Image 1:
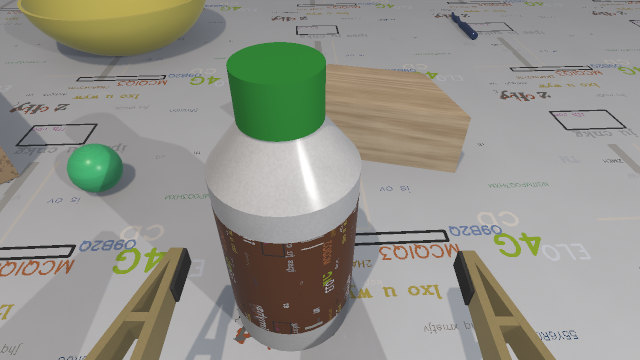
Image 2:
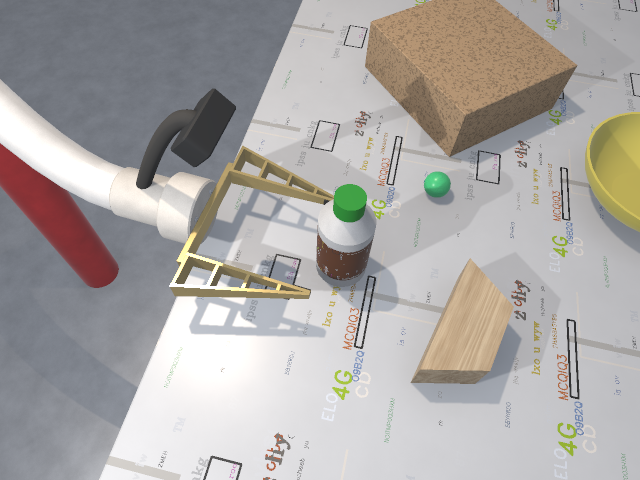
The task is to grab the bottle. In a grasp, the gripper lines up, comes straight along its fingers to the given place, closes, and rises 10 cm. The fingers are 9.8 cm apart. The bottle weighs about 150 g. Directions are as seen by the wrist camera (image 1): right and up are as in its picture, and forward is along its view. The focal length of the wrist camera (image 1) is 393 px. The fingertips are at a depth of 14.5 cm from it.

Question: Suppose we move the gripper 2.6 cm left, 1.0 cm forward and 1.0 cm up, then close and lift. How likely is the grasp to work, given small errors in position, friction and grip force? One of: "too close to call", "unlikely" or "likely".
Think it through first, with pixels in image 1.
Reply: Open fingertips: [131, 223] and [379, 226]
Their height above the table: 5.1 cm
Way in: clear.
The fingers overlap it by 2.6 cm from their tips.
Width at the pads: 5.2 cm
Once gripped, the pads press on it about 5° from head-on.
Weight: about 150 g
Center of mass: [288, 226]
The pads can hold that.
Answer: likely
